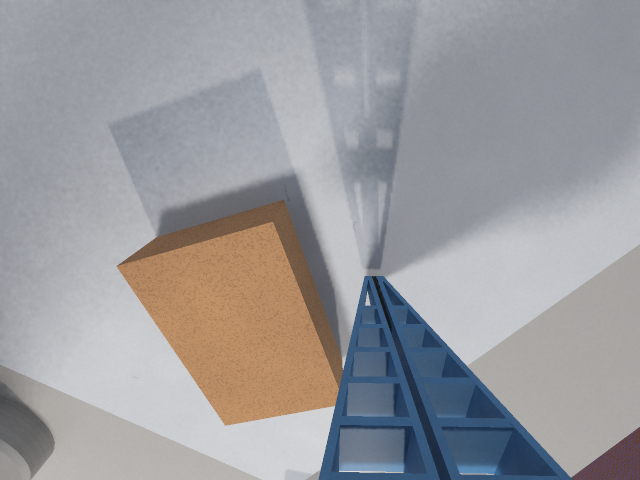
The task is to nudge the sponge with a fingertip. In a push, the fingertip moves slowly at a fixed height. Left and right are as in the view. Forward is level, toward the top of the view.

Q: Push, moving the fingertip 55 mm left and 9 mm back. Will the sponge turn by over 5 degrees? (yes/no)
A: yes

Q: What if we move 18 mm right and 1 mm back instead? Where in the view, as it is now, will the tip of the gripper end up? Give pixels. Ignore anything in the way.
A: [409, 282]

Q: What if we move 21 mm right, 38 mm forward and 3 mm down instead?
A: [427, 204]

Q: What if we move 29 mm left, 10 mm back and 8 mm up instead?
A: [313, 307]

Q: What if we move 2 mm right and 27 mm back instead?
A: [372, 324]
